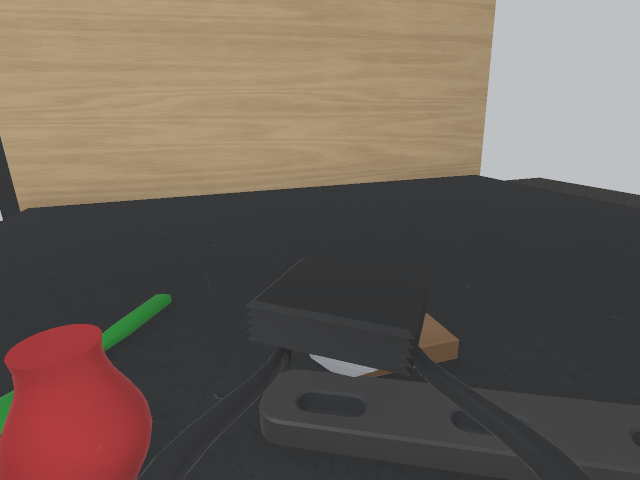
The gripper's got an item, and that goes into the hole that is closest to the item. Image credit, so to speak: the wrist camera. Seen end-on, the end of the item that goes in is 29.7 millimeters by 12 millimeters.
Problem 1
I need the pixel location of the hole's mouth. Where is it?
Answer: (331, 402)
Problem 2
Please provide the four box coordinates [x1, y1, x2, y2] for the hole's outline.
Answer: [297, 390, 365, 415]
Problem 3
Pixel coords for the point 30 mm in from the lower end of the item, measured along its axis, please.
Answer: (346, 304)
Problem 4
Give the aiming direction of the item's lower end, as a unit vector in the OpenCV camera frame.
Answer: [-0.01, 0.95, 0.31]
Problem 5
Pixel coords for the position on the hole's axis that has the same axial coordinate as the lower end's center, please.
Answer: (330, 364)
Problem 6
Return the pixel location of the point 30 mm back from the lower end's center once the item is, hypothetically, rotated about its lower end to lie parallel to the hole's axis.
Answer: (343, 303)
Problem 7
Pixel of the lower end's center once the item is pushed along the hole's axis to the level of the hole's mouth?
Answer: (344, 409)
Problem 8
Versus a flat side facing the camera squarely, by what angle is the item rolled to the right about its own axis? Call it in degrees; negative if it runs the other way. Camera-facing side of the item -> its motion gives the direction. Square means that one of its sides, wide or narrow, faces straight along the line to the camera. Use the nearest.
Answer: -16
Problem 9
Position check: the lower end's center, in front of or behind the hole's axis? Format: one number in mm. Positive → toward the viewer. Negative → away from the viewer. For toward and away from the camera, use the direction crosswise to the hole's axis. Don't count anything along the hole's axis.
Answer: +4.1
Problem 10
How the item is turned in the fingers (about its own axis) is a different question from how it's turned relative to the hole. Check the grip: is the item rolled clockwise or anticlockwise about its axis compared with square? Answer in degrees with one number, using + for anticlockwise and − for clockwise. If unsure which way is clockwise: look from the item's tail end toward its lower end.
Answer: -20
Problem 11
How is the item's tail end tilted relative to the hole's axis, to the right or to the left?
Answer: right
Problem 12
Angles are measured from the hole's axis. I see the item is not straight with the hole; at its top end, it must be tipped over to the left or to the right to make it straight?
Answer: It must be tipped to the left.
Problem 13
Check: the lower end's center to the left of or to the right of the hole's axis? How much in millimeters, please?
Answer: right, 5.7 mm
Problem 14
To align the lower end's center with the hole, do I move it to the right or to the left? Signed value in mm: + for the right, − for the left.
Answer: -5.7
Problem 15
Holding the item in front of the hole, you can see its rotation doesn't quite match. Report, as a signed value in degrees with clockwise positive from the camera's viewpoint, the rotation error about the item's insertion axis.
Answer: +8 degrees
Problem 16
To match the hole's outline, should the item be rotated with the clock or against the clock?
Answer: against
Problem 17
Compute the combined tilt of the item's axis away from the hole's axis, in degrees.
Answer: 2°
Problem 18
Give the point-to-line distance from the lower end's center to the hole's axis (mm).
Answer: 7.0 mm
